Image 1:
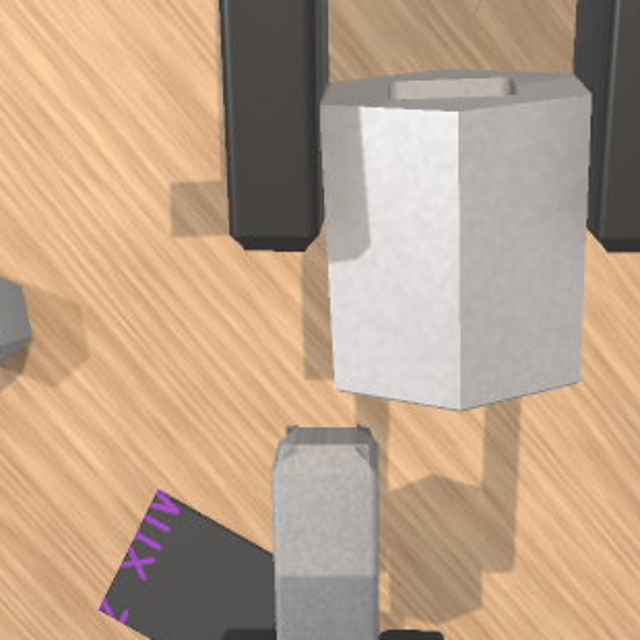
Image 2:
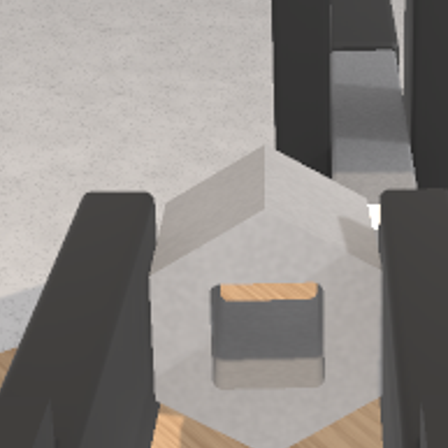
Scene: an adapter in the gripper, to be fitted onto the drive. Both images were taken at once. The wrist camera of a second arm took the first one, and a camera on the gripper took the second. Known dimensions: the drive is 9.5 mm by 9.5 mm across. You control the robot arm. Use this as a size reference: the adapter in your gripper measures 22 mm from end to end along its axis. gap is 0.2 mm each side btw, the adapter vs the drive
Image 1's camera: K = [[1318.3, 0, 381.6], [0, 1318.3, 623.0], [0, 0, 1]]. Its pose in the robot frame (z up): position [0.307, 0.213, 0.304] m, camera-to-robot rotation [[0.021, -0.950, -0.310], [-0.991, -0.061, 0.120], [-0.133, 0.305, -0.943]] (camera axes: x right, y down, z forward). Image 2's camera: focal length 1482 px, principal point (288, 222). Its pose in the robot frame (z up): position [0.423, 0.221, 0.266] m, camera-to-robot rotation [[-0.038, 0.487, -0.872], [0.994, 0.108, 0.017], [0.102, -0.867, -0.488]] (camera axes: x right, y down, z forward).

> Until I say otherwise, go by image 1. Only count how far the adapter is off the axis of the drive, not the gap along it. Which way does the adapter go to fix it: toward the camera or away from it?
Away from the camera, 3.0 mm.
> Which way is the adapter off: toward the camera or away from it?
Toward the camera, 3.0 mm.
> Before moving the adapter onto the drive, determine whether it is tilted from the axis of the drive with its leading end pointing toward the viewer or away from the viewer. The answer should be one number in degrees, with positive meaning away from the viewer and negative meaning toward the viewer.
4
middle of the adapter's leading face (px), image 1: (454, 365)
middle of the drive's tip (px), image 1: (326, 435)
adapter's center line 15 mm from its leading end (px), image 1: (452, 186)
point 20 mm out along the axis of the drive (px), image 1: (322, 207)
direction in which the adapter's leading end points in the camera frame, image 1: [0.04, 0.87, 0.49]
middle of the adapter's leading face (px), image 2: (267, 254)
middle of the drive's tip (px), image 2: (376, 251)
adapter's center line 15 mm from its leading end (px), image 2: (267, 306)
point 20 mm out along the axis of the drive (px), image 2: (383, 334)
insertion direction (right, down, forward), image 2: [0.02, -0.37, 0.93]
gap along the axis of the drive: 7.3 mm
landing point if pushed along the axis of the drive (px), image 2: (270, 227)
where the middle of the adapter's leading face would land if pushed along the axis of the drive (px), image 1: (452, 446)
